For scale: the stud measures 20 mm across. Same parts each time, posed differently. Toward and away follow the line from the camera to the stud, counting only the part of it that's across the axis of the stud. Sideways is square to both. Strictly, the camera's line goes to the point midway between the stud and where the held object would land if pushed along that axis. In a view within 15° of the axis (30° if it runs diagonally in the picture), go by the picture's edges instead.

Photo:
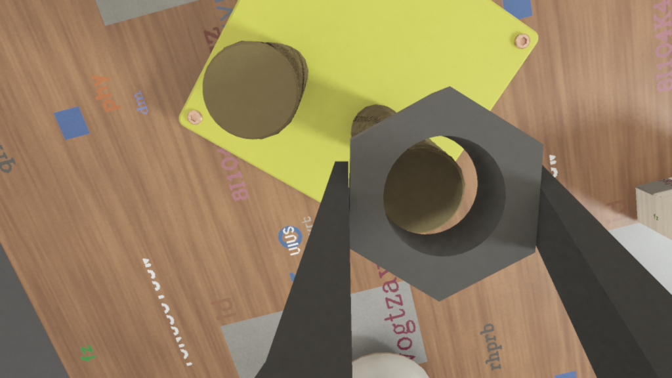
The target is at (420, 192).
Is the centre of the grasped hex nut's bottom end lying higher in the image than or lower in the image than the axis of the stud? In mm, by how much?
3 mm higher
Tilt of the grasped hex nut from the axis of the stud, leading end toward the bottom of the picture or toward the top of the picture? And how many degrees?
9° down
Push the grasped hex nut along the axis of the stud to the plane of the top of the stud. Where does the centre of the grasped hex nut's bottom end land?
(423, 180)
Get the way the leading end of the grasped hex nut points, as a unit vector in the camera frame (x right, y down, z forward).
[0.02, -0.13, 0.99]
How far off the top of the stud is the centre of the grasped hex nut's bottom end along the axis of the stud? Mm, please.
3 mm

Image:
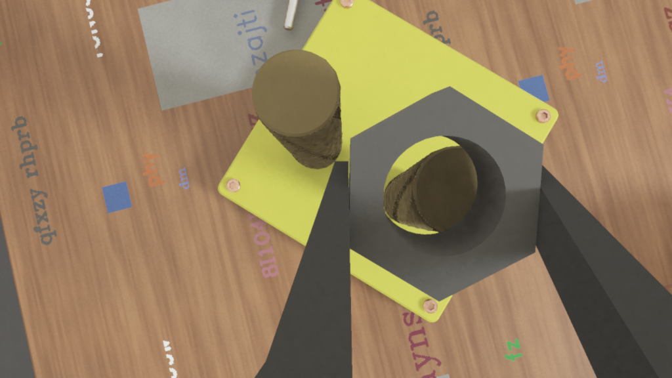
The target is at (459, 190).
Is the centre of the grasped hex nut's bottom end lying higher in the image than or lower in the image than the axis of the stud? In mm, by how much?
1 mm higher
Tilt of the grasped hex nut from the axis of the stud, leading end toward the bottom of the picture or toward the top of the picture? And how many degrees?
10° up
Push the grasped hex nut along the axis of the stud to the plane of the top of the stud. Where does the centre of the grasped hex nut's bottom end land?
(424, 185)
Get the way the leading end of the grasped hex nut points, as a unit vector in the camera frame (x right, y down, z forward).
[0.02, -0.13, 0.99]
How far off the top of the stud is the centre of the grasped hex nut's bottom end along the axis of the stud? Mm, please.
Hard to tell when looking along the axis: roughly 0 to 5 mm. A look from the side would settle it.

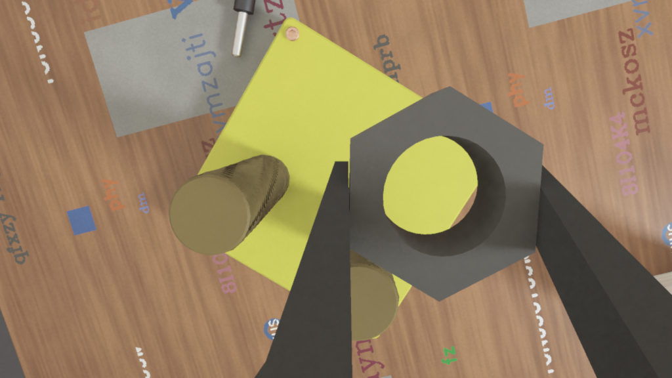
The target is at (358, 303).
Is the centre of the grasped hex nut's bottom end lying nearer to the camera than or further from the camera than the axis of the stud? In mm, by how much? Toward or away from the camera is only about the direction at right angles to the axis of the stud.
23 mm nearer
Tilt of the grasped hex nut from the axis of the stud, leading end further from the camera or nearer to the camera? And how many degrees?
0°
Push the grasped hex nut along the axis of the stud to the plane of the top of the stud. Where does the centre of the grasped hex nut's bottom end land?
(418, 179)
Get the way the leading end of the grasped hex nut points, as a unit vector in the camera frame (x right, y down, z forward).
[0.02, -0.13, 0.99]
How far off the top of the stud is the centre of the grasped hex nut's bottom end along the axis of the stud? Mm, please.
11 mm

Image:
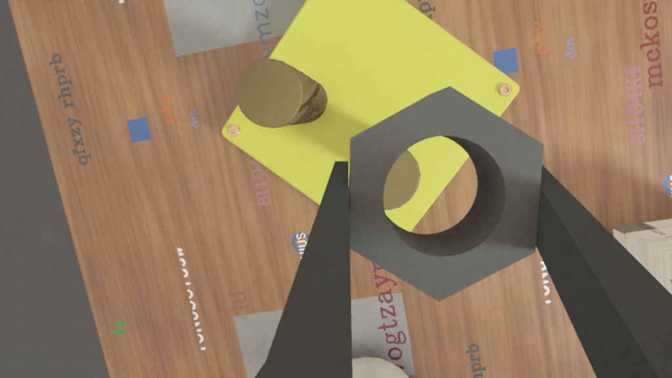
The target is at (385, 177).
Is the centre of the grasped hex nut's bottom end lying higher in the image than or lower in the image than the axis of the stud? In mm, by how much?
4 mm higher
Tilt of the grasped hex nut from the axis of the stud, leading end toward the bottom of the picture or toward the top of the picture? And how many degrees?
2° down
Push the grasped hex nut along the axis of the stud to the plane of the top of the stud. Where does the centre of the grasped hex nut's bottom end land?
(410, 165)
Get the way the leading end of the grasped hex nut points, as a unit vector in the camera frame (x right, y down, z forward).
[0.02, -0.13, 0.99]
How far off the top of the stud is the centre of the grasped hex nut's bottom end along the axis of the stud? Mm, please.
Hard to tell when looking along the axis: roughly 24 to 39 mm. A look from the side would settle it.

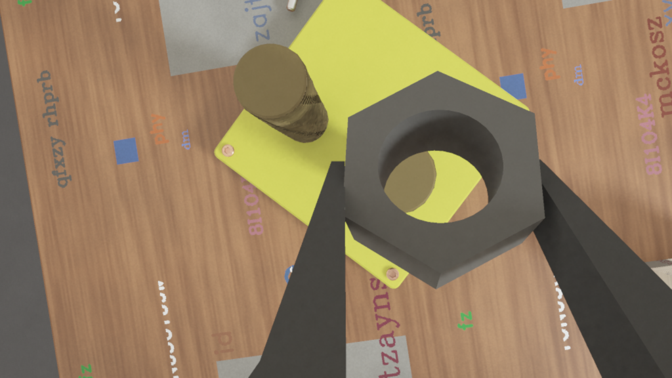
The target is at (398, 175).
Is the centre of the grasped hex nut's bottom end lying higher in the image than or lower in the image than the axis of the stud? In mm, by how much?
5 mm lower
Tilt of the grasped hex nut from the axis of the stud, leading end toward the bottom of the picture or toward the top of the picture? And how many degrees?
21° down
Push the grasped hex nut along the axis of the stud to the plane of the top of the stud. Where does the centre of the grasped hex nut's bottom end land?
(419, 193)
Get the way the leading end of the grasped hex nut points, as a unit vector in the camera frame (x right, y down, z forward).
[0.15, 0.35, 0.92]
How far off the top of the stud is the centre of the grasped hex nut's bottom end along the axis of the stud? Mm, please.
Hard to tell when looking along the axis: roughly 13 to 25 mm. A look from the side would settle it.

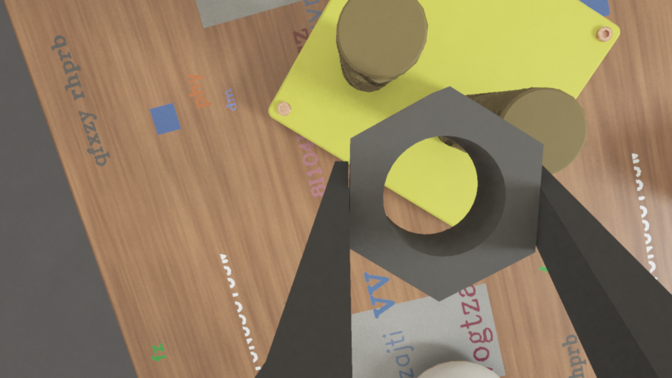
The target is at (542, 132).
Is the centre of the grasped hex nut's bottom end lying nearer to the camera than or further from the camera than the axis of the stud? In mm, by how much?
21 mm nearer
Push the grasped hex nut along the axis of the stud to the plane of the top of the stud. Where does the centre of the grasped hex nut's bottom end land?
(421, 179)
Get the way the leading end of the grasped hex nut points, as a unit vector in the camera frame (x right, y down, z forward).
[0.02, -0.13, 0.99]
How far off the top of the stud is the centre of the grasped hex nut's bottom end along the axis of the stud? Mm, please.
7 mm

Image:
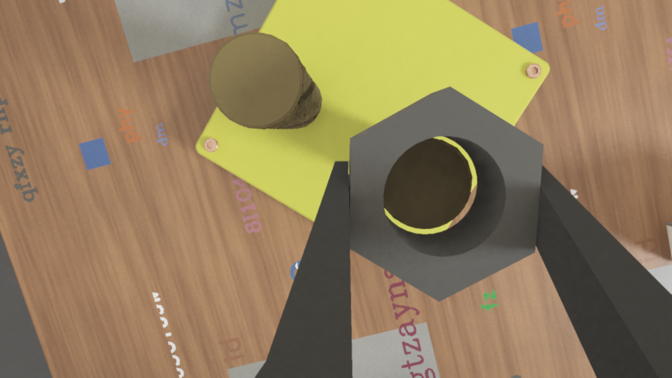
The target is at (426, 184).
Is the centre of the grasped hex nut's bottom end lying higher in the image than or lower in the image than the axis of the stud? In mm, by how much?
0 mm
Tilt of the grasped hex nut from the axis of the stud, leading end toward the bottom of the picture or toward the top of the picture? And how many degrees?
0°
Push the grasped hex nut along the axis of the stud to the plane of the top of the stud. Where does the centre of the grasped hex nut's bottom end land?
(426, 184)
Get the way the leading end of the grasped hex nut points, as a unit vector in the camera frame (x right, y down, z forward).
[0.01, -0.14, 0.99]
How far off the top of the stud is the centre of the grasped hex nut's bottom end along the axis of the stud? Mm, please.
Hard to tell when looking along the axis: roughly 0 to 2 mm. A look from the side would settle it.

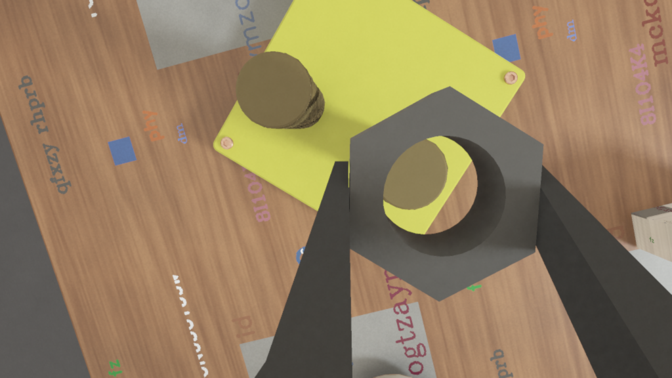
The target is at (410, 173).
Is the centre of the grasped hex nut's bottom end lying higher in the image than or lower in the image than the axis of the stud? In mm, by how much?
0 mm
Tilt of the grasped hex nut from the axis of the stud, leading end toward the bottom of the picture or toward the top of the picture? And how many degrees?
0°
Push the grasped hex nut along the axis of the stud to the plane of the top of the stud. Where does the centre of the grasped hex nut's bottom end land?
(410, 173)
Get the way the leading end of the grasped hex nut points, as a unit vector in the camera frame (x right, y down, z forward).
[0.02, -0.13, 0.99]
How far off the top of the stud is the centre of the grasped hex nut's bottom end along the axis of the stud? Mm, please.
Hard to tell when looking along the axis: roughly 13 to 26 mm. A look from the side would settle it.
